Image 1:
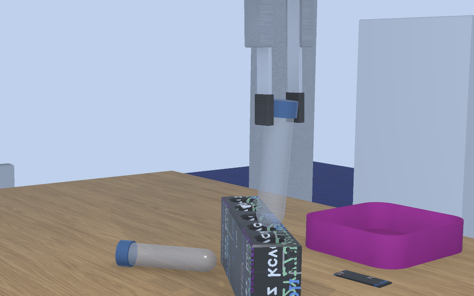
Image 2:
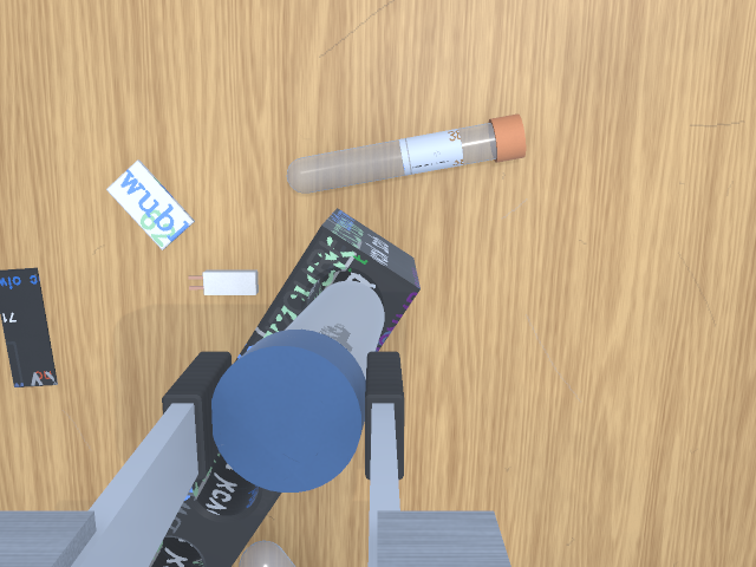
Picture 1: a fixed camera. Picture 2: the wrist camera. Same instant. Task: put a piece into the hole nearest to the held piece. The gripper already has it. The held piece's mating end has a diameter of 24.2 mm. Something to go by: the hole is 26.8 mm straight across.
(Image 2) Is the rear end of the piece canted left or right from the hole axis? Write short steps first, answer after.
Tip at (352, 309)
50 mm back along its center line: (331, 343)
If it were straight, that would be at (342, 352)
The difference has a component of 10.7 px left
At about 3.59 px/mm, that's 10.7 / 3.59 = 3.0 mm
Its rear end leans asin(3.0 / 50) = 3° that way, so its tip points right
=> Left
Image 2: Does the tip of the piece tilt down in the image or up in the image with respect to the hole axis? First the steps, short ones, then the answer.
Tip at (352, 309)
50 mm back along its center line: (331, 343)
If it were straight, that would be at (342, 352)
The difference has a component of 8.0 px up in the image
At about 3.45 px/mm, that's 8.0 / 3.45 = 2.3 mm
Its rear end leans asin(2.3 / 50) = 3° that way, so its tip points down in the image
=> Down
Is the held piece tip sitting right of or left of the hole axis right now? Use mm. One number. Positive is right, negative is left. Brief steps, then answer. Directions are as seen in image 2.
Tip at (352, 309), hole at (342, 307)
Gap along the axis ≈ 11.5 mm
Pushed straight in, it lands at (354, 302)
Its miss has a component of 12.0 px right
Scale that way ≈ 2.7 px/mm
Offset = 12.0 / 2.7 = 4.4 mm
=> 4.4
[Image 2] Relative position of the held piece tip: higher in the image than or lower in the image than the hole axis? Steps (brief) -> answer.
Tip at (352, 309), hole at (342, 307)
Gap along the axis ≈ 11.5 mm
Pushed straight in, it lands at (354, 302)
Its miss has a component of 5.4 px up in the image
Scale that way ≈ 2.63 px/mm
Offset = 5.4 / 2.63 = 2.1 mm
=> Higher
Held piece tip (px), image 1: (269, 226)
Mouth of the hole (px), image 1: (270, 238)
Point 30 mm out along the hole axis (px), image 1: (271, 204)
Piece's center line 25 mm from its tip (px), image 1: (271, 198)
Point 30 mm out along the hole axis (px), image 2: (335, 329)
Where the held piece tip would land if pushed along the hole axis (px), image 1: (268, 239)
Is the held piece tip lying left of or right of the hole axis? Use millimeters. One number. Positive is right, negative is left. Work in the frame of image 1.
-1.8
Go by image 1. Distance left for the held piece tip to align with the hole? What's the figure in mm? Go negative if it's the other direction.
-1.8
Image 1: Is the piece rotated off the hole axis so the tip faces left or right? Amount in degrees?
4 degrees left
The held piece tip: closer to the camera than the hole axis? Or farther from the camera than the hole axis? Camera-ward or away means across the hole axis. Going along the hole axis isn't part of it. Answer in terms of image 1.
Closer
